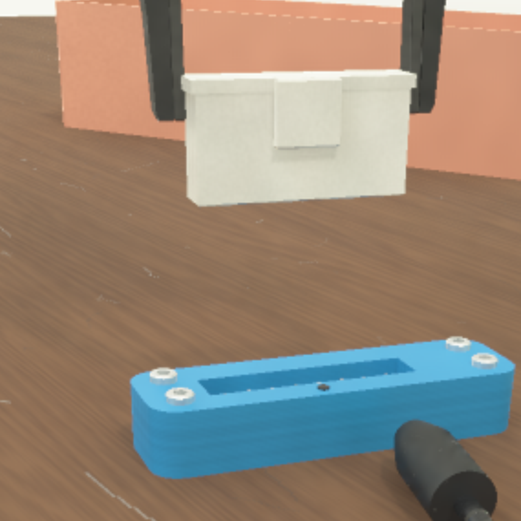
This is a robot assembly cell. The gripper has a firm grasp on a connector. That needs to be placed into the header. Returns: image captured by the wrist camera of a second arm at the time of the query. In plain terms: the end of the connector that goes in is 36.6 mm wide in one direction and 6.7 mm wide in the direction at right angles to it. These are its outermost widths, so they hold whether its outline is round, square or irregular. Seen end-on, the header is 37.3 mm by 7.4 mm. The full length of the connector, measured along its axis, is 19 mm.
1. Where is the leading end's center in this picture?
(297, 197)

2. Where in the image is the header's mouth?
(308, 375)

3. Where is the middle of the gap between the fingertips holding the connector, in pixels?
(295, 115)

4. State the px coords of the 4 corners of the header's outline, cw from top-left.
(196, 380), (397, 357), (416, 371), (210, 395)

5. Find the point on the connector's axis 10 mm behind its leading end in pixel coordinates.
(298, 134)

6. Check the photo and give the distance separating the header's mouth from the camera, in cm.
19.4 cm

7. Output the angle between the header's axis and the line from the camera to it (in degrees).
70

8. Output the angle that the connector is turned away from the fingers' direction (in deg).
1

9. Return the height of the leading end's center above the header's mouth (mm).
26.2

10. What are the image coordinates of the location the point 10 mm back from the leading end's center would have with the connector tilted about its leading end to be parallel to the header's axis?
(299, 134)

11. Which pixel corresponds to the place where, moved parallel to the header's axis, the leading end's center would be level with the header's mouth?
(294, 346)

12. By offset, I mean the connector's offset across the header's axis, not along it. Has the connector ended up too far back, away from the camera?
Yes

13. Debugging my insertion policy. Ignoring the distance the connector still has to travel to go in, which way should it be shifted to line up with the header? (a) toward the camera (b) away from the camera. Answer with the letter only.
a

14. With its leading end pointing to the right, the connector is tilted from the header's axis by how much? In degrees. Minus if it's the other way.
+1

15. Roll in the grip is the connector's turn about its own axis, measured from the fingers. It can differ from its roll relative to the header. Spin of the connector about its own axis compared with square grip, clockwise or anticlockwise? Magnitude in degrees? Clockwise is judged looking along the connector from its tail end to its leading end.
4° anticlockwise

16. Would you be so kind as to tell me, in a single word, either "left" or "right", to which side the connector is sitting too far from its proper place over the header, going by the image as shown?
left

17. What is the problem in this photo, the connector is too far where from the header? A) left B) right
A

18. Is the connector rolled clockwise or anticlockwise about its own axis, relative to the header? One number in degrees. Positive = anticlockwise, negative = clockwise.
-2

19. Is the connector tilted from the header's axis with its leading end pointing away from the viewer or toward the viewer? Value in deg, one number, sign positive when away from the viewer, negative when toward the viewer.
0
